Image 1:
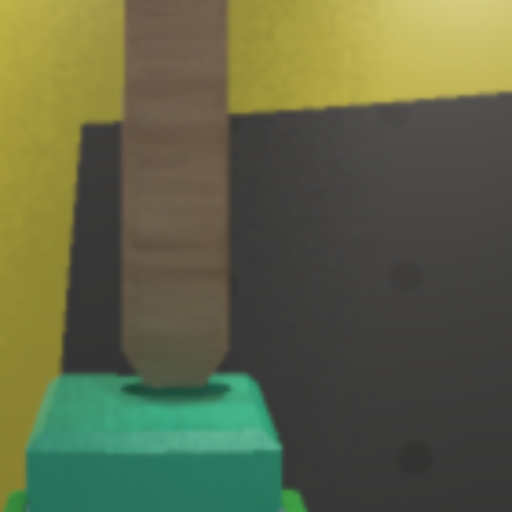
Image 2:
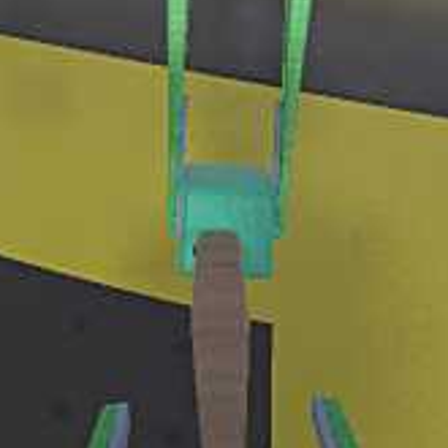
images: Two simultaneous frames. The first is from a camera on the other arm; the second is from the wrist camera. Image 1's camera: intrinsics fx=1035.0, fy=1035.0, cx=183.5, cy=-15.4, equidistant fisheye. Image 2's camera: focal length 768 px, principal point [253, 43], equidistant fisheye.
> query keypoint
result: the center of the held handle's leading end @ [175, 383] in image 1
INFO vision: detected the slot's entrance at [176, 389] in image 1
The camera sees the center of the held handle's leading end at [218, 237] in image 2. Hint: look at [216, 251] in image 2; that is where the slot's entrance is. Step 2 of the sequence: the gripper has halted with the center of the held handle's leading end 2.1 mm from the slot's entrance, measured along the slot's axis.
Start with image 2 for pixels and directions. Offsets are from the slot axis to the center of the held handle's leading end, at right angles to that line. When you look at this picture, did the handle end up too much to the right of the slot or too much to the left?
right

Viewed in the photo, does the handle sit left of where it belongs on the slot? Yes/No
No

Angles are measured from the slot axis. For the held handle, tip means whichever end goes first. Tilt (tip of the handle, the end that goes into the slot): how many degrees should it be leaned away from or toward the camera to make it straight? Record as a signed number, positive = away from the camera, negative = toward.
3.0°

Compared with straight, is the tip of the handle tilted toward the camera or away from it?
The tip is tilted 3.0° toward the camera.

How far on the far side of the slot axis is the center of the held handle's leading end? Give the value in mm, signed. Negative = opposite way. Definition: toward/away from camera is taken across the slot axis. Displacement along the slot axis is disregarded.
-4.7

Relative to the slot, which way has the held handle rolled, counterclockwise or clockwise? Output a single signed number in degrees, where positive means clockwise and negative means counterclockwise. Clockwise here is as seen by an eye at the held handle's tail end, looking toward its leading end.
-4.9
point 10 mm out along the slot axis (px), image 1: [176, 309]
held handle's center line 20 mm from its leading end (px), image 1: [175, 213]
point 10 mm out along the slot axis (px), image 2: [216, 262]
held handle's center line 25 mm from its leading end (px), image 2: [218, 270]
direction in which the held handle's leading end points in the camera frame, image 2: [-0.05, -0.08, 1.00]
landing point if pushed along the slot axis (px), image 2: [218, 235]
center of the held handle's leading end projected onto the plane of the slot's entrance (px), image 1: [175, 400]
